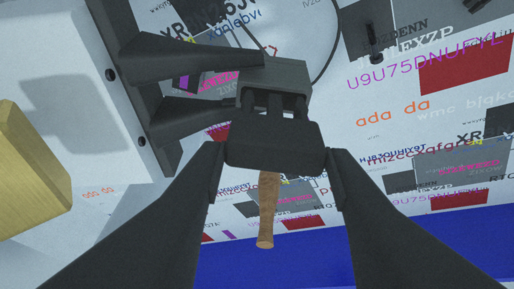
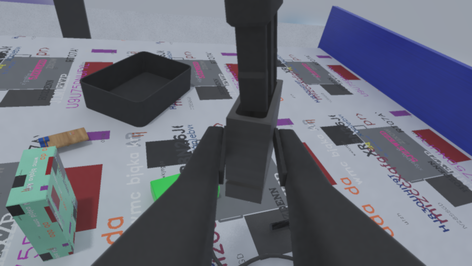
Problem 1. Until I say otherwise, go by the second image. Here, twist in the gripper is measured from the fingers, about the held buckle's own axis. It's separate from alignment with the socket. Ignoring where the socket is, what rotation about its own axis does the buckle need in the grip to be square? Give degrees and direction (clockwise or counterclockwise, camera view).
5.0° counterclockwise
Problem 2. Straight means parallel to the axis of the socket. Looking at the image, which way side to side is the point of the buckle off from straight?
Right
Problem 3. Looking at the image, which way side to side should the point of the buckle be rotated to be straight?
Left
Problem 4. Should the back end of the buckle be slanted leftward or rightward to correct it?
It should be slanted rightward.
